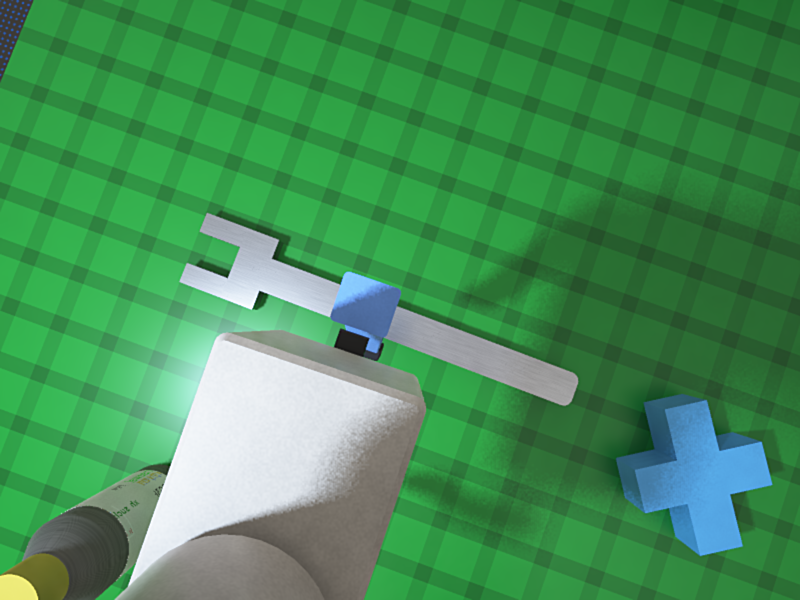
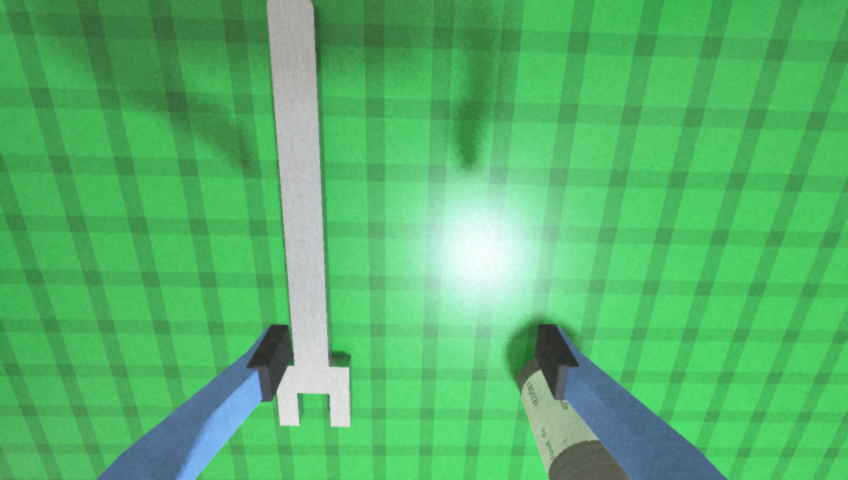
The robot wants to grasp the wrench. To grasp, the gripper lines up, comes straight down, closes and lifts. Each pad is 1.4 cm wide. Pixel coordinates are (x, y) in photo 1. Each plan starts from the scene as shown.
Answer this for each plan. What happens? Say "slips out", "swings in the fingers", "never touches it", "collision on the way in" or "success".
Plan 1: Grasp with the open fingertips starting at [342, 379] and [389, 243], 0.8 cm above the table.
success
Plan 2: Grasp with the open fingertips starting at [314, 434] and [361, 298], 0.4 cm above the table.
collision on the way in
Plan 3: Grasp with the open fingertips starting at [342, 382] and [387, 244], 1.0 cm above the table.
success
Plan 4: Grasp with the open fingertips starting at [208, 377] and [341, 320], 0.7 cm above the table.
collision on the way in
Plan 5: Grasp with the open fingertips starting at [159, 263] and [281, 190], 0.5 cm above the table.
swings in the fingers
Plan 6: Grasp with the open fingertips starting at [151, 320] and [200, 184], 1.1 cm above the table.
never touches it
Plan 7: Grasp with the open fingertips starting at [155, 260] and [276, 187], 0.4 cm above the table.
swings in the fingers
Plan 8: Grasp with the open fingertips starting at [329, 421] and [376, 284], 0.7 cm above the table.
success
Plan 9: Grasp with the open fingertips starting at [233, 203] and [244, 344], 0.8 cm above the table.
swings in the fingers
